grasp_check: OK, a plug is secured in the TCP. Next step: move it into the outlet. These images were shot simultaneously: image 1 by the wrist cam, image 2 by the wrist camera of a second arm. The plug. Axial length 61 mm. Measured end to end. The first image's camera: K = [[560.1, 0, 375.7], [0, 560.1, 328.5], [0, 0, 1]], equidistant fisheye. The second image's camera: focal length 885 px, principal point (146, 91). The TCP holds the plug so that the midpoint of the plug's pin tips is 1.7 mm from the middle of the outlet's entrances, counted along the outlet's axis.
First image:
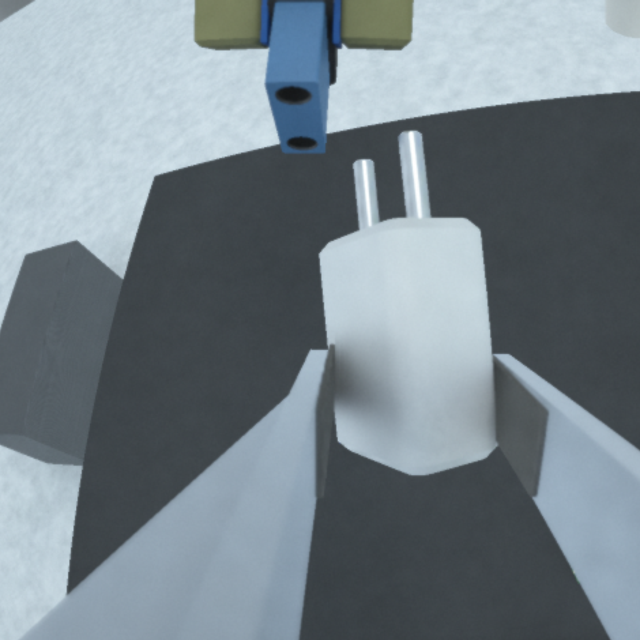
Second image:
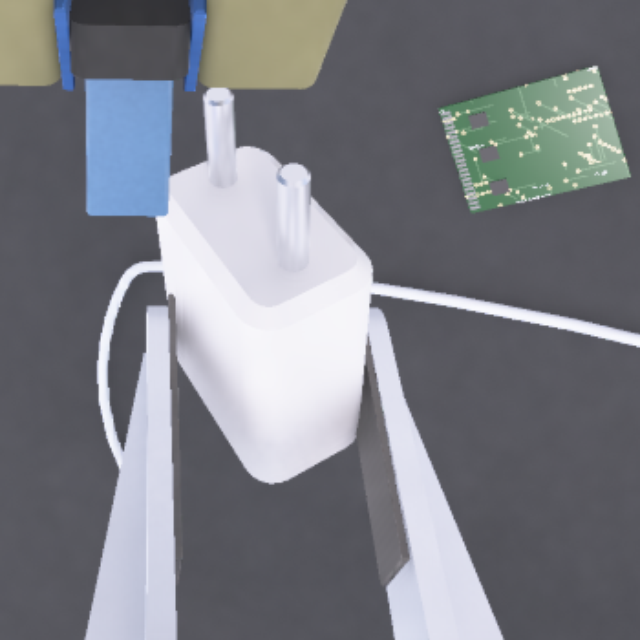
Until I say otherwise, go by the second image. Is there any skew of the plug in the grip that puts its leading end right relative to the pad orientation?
No

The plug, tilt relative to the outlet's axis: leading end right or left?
Left

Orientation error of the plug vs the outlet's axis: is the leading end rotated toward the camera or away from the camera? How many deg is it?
10° toward

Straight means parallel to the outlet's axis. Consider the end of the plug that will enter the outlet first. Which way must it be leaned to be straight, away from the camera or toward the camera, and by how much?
Away from the camera, 10°

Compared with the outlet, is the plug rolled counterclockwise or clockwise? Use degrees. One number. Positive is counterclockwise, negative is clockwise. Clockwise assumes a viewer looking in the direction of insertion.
-25

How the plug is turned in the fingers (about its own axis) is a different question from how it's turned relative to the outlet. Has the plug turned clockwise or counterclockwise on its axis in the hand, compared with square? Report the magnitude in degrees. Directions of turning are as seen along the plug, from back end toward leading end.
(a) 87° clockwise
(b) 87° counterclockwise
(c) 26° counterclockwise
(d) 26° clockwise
d

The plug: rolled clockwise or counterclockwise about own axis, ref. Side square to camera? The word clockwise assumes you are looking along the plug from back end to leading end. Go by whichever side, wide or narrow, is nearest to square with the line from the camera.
Clockwise

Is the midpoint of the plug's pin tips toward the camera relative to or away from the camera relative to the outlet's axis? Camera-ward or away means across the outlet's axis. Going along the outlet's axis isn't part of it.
Away
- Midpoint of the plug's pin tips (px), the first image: (384, 148)
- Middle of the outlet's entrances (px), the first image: (298, 121)
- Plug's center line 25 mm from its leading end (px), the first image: (397, 272)
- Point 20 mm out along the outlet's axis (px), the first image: (290, 220)
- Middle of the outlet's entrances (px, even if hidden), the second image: (128, 147)
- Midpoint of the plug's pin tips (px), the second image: (253, 130)
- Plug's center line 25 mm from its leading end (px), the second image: (257, 255)
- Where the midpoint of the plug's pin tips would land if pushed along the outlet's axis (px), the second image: (254, 120)
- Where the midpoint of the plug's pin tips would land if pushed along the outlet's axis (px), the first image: (384, 140)
